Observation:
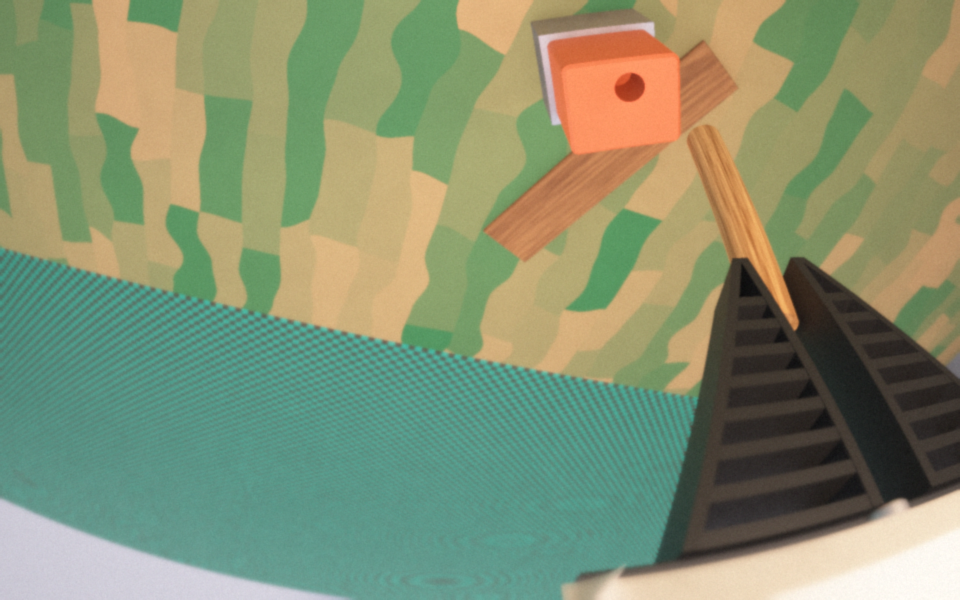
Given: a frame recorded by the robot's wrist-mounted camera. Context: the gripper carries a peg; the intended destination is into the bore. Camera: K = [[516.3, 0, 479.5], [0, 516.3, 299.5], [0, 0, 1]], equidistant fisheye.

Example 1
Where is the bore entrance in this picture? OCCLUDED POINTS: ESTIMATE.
(629, 87)
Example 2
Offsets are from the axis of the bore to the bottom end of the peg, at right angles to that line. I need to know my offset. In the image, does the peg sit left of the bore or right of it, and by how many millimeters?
Right of it, 10.7 mm
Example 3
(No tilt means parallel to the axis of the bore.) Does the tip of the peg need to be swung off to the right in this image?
No.
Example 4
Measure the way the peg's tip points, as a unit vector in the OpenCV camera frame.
[0.07, -0.78, 0.63]
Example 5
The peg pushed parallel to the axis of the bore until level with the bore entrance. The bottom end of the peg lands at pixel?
(659, 89)
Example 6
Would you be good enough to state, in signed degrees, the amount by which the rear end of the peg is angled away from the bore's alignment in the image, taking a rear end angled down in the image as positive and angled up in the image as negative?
+8°
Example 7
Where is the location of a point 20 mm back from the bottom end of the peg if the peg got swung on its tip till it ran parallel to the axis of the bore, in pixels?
(733, 175)
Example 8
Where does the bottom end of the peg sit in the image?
(703, 139)
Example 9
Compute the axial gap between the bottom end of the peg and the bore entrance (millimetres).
40.1
